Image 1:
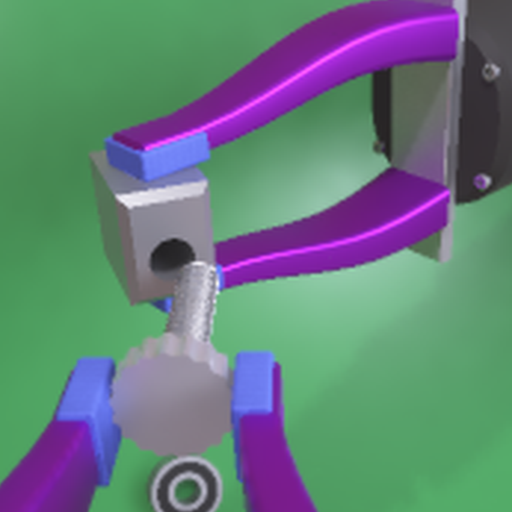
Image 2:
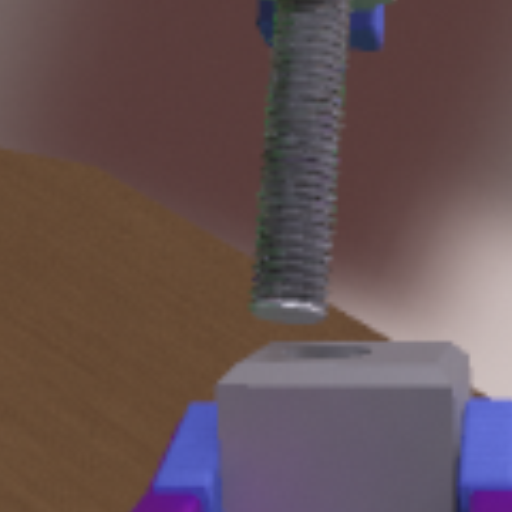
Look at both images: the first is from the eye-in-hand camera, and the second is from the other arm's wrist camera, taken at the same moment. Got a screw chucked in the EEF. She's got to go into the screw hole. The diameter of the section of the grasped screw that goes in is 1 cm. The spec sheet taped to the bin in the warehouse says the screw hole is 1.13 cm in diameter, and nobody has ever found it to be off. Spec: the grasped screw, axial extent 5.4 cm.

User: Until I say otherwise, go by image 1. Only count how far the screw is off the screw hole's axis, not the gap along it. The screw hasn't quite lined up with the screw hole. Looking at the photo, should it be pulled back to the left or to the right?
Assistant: It should be pulled back to the left.
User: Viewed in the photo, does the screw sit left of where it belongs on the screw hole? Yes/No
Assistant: No
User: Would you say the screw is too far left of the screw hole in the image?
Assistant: No
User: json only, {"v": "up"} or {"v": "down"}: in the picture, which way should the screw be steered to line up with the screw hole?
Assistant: {"v": "up"}
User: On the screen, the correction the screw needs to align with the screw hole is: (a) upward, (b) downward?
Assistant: (a) upward
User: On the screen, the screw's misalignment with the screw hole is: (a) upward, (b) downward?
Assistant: (b) downward
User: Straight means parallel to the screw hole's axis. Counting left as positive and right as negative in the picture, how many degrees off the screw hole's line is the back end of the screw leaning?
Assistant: 21.8°
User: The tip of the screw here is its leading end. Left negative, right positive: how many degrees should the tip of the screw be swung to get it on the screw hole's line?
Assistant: -21.8°
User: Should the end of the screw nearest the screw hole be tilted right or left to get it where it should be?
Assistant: left
